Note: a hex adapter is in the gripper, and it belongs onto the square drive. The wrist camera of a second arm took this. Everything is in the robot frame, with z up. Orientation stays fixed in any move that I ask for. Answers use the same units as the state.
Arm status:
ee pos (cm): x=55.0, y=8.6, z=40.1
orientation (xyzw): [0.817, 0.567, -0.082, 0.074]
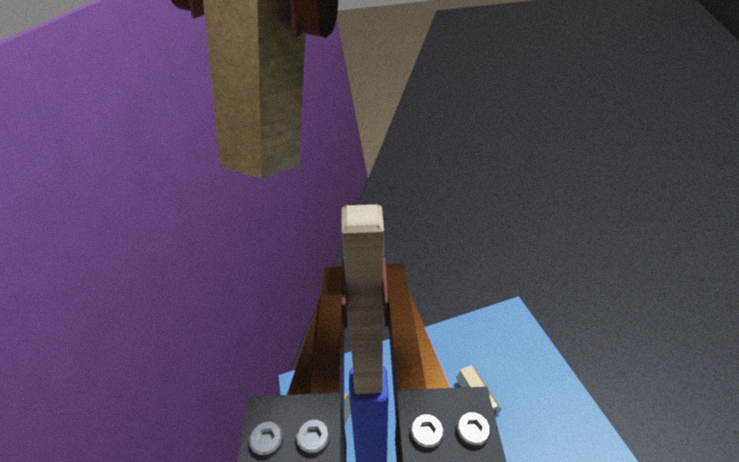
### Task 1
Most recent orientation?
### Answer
[0.817, 0.567, -0.082, 0.074]
